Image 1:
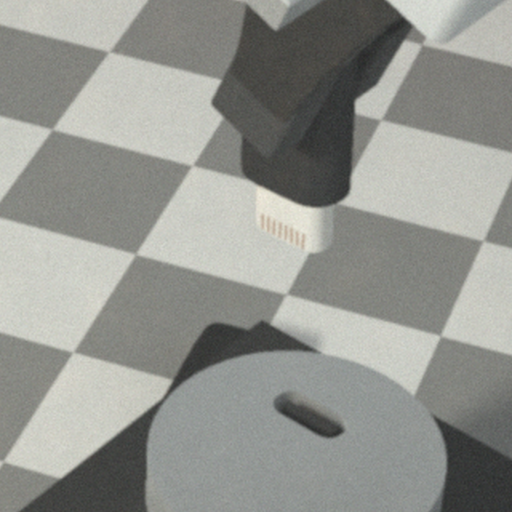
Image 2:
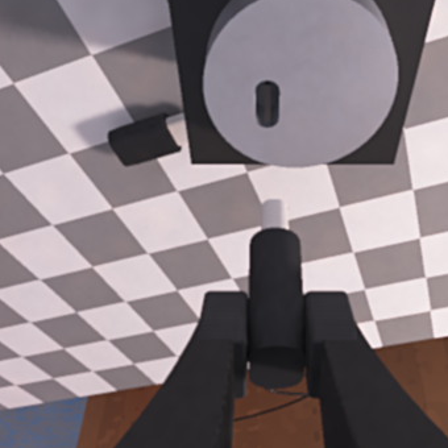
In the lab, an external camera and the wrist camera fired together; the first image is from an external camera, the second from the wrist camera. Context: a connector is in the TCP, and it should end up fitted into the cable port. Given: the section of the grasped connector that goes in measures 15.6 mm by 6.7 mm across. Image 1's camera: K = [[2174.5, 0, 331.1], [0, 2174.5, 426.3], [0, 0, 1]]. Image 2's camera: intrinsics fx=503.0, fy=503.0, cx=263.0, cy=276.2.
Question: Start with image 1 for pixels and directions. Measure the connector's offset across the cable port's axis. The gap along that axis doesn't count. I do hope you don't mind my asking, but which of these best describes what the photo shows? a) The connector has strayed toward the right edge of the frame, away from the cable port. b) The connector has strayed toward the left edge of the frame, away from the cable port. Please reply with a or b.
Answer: b
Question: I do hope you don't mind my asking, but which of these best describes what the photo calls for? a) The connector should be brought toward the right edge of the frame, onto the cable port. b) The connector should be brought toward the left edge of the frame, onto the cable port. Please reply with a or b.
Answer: a
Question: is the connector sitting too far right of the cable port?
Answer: no
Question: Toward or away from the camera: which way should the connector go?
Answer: Toward the camera
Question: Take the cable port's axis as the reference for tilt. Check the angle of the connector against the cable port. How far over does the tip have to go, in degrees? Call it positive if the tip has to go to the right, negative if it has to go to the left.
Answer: -2°
